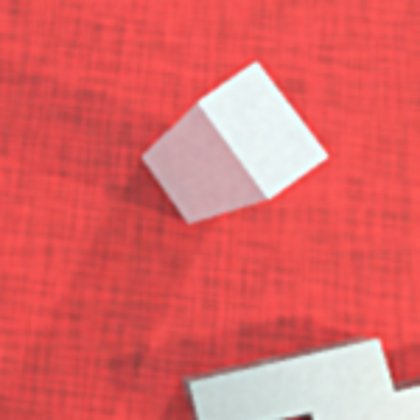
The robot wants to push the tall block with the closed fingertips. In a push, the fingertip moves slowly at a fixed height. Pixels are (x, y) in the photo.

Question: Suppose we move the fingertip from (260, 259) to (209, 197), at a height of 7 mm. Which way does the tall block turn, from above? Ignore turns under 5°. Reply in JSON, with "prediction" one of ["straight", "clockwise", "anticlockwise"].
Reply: {"prediction": "straight"}

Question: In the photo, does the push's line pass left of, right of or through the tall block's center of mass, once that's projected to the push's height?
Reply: Through it

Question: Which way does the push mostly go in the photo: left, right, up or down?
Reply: up
